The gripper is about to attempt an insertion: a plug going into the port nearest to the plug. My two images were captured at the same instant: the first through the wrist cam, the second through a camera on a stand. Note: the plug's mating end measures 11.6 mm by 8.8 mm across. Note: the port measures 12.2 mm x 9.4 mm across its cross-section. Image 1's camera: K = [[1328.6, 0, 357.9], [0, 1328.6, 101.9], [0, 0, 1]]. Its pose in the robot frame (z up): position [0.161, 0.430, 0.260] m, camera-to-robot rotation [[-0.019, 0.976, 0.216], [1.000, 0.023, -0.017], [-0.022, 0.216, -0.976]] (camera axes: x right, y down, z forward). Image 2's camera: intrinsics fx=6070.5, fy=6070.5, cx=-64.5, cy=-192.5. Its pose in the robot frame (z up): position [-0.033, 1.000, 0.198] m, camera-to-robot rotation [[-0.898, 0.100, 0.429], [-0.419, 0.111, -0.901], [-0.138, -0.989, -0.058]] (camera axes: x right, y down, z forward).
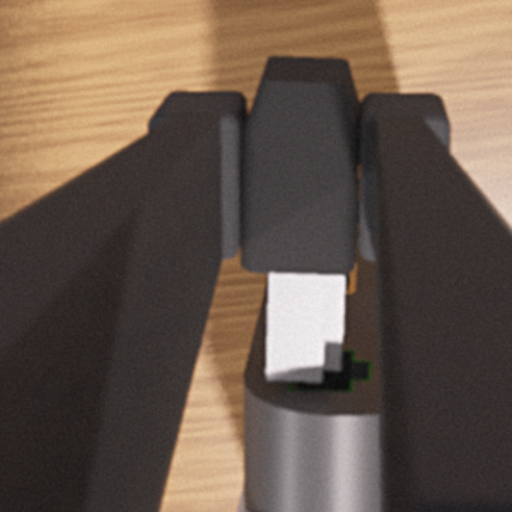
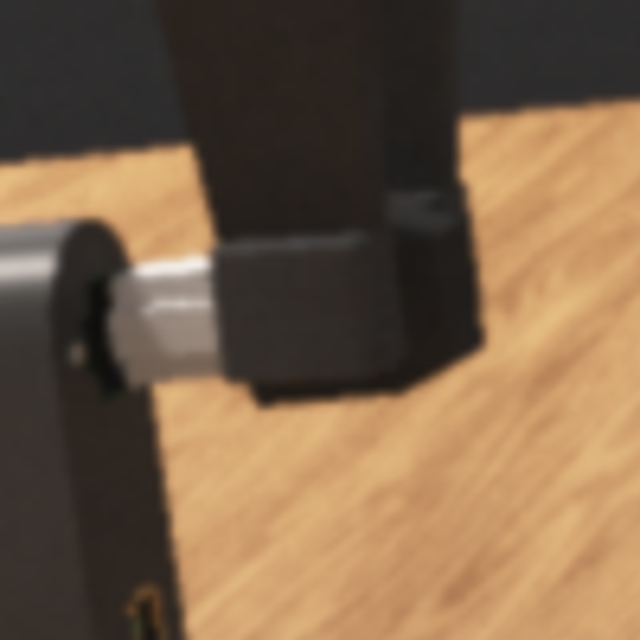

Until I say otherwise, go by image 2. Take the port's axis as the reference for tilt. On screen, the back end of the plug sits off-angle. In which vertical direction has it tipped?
Up

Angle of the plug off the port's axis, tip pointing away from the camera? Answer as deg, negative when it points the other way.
2

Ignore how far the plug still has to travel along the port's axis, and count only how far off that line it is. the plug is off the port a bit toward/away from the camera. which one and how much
away, 3 mm

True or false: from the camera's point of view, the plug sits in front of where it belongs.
False
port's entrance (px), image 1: (322, 369)
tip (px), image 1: (296, 361)
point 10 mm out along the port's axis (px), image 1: (323, 294)
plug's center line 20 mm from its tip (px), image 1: (301, 210)
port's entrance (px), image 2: (108, 337)
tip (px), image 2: (130, 326)
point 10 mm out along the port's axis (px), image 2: (195, 331)
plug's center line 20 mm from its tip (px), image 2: (303, 308)
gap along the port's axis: 1 mm
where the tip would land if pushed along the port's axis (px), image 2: (119, 327)
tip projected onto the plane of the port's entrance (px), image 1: (296, 370)
